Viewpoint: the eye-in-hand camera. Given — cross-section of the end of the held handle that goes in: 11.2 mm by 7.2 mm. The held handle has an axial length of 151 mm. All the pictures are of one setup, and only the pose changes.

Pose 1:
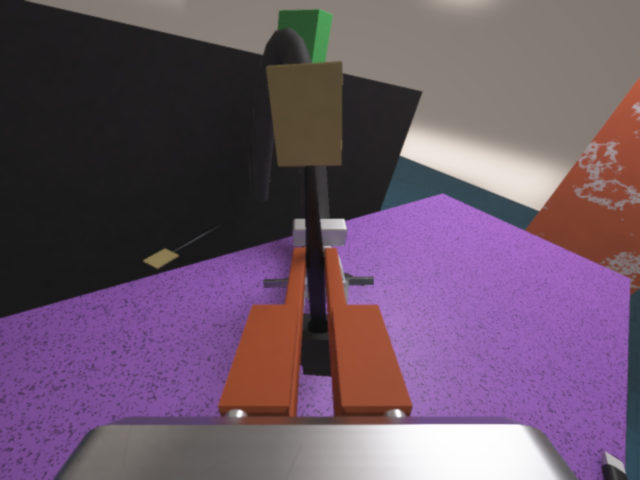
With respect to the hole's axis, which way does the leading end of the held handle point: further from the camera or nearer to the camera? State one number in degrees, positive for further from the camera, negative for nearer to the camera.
0
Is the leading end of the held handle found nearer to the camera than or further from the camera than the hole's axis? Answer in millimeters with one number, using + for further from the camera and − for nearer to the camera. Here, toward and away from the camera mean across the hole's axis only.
0
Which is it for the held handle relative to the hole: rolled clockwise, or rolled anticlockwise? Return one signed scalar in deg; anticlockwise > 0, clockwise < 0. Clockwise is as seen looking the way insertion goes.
0
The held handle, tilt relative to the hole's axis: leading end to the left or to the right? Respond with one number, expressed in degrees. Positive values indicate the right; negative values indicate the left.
-1
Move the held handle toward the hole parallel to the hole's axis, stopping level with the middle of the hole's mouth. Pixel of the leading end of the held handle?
x=318, y=325
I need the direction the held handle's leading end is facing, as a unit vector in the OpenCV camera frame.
[0.05, 0.86, 0.51]
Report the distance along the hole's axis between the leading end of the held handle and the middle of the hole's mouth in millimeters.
1 mm

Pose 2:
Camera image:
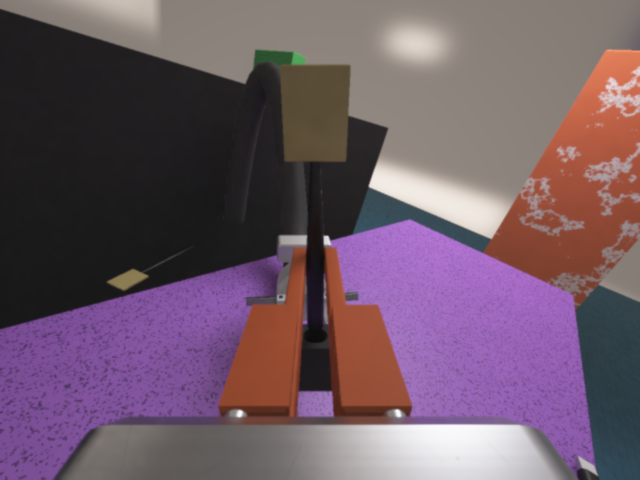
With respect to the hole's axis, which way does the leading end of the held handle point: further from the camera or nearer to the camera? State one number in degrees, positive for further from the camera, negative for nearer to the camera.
0
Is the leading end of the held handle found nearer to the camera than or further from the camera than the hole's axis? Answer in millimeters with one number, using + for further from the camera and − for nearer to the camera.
0
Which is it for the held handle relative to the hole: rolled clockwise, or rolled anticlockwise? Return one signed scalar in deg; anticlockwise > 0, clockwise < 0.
0
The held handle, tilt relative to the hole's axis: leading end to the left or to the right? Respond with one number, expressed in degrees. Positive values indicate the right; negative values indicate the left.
0
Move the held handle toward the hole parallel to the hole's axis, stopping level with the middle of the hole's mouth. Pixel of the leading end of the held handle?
x=315, y=335
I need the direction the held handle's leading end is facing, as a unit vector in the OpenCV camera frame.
[0.00, 0.91, 0.42]
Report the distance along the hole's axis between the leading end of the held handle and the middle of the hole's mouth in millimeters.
5 mm

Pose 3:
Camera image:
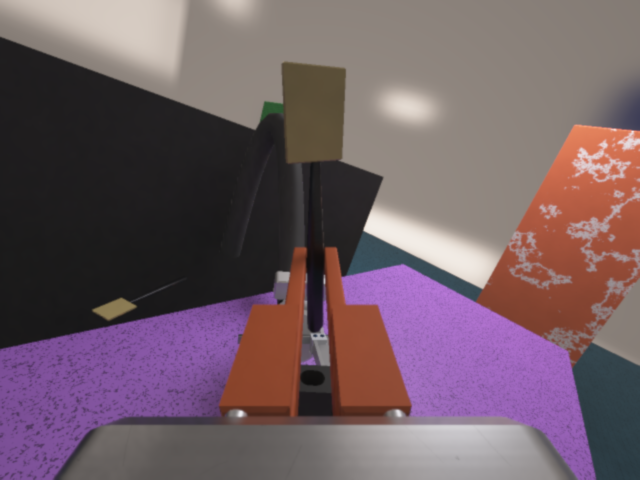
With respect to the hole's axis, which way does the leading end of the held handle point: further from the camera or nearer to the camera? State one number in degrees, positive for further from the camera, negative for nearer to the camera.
9
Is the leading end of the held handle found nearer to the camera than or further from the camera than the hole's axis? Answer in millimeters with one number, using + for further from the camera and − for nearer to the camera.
12
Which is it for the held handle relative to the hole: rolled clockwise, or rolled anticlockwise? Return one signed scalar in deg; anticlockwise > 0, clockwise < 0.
28
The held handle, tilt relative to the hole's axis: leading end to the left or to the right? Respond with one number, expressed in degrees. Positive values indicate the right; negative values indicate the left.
3
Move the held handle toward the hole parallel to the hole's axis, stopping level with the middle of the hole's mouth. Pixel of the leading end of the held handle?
x=312, y=363
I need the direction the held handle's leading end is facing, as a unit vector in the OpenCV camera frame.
[0.00, 0.91, 0.42]
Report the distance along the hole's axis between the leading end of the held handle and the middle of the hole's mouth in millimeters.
27 mm

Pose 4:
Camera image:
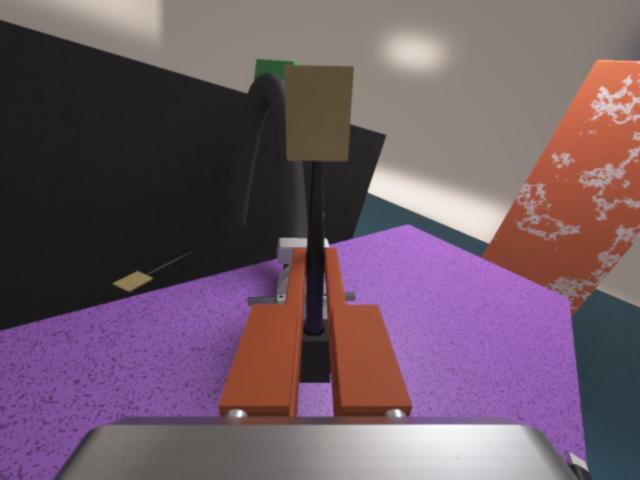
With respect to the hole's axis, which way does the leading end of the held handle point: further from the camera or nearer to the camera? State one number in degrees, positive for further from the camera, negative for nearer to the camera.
0
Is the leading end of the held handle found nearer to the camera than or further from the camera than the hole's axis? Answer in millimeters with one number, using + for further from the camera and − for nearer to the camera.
-12
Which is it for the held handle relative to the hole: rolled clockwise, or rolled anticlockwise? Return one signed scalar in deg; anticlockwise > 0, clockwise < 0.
1
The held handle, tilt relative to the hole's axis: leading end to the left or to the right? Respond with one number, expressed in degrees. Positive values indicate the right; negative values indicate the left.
-1
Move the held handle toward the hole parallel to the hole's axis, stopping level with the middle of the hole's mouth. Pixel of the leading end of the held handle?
x=314, y=342
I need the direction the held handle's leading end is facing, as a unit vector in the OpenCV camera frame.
[-0.02, 0.92, 0.40]
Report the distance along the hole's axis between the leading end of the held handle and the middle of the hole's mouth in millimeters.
10 mm

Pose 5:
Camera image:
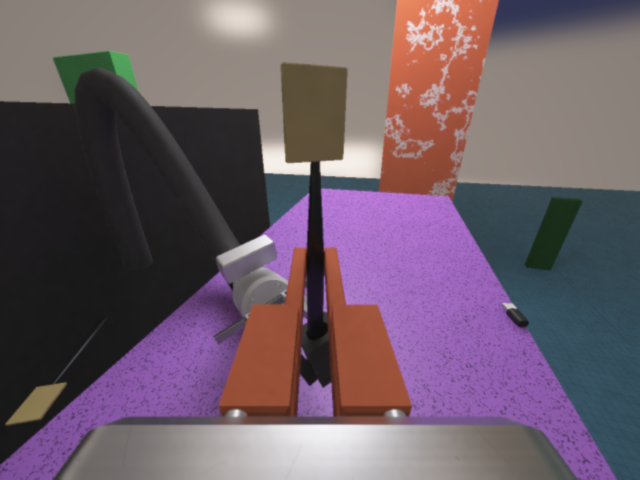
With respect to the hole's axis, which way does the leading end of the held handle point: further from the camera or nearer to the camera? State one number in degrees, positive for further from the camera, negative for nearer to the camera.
-3
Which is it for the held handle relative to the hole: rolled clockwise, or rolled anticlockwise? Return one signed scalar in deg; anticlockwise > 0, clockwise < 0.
-6
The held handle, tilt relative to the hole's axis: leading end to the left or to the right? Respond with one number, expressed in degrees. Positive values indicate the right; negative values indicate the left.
-15
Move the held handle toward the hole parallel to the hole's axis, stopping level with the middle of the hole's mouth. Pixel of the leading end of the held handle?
x=315, y=331
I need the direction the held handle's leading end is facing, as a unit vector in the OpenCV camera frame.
[0.00, 0.91, 0.42]
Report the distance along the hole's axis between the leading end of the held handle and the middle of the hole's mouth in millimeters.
1 mm

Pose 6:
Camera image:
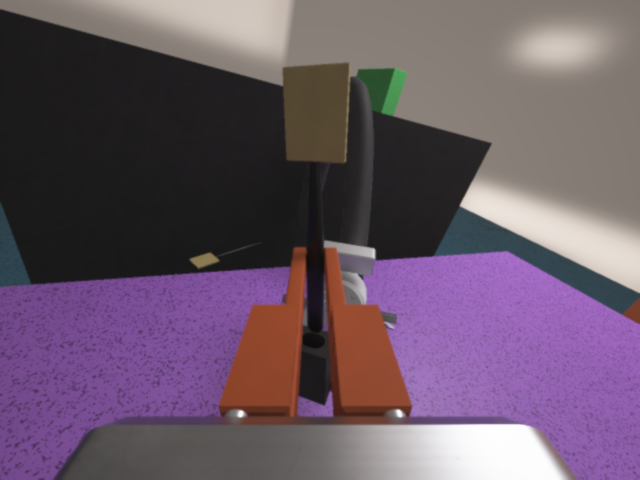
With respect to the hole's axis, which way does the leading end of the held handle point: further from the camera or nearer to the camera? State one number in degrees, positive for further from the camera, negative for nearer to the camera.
3
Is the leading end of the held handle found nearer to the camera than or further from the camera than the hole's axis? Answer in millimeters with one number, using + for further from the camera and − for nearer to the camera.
5
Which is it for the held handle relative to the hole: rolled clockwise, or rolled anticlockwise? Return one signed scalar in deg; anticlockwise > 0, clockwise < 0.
1
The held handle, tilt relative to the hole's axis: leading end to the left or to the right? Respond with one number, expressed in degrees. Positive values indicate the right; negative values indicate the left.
0
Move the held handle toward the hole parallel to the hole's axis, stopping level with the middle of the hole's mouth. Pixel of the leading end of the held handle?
x=315, y=334
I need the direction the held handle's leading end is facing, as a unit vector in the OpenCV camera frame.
[0.00, 0.91, 0.42]
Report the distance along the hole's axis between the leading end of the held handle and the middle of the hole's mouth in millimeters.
4 mm

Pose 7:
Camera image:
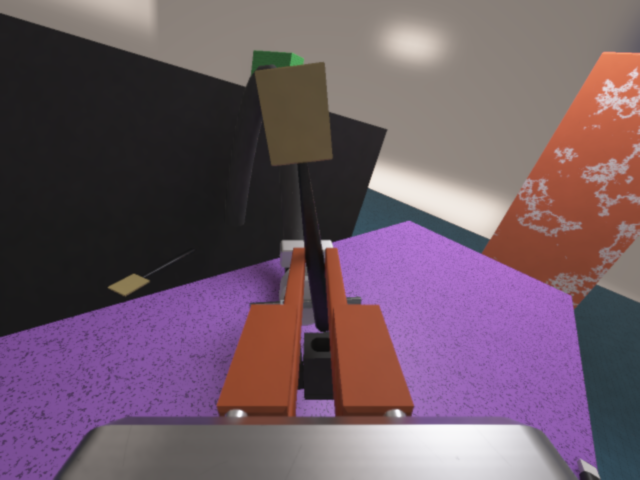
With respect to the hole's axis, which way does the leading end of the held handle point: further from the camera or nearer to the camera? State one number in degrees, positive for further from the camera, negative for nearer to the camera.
1
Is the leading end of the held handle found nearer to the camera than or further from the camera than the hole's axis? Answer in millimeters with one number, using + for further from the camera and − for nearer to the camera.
3
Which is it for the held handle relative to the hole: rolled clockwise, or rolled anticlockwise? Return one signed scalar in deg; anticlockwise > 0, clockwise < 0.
0
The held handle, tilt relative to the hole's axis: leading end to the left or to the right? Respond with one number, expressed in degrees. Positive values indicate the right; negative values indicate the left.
6
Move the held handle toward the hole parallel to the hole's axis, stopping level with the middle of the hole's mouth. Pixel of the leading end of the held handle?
x=323, y=340
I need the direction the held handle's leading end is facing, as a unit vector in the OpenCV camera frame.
[0.11, 0.90, 0.42]
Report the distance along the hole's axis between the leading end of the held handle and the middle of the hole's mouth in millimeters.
11 mm

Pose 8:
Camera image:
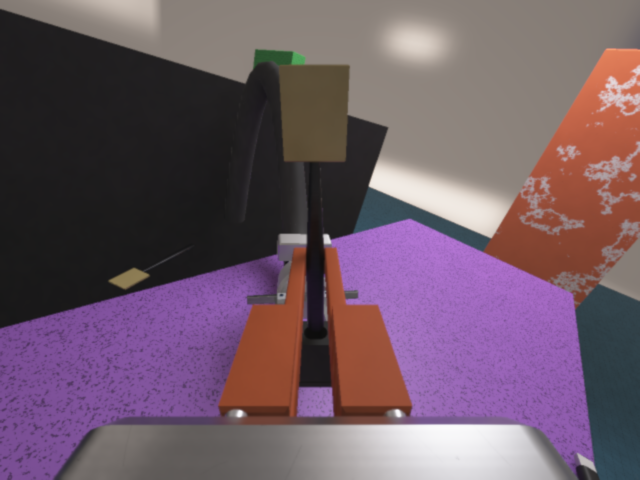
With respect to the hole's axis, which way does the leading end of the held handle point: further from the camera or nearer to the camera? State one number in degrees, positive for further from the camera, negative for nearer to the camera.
0
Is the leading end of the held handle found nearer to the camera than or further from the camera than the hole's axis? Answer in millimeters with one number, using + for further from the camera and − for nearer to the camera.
-2
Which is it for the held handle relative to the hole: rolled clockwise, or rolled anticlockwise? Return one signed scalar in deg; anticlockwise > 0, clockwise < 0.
0
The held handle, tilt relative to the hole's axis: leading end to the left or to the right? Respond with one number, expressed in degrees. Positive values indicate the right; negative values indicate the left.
0
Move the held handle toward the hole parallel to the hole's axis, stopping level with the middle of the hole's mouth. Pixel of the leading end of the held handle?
x=315, y=334
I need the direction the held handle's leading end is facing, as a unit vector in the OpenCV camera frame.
[0.00, 0.91, 0.42]
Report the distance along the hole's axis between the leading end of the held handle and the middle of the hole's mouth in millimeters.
4 mm
